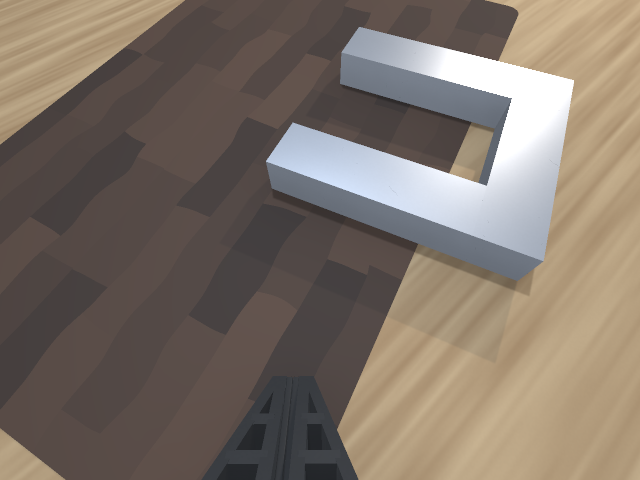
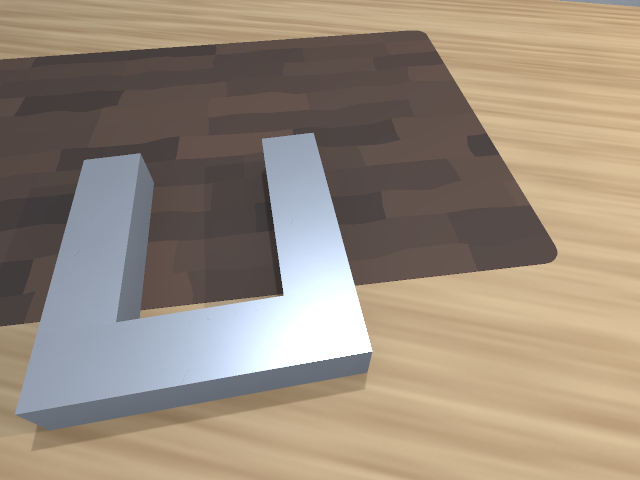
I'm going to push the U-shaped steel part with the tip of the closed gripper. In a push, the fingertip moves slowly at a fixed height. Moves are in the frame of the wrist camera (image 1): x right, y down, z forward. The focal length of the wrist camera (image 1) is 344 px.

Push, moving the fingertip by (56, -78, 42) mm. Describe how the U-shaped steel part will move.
It slides along with almost no turn.
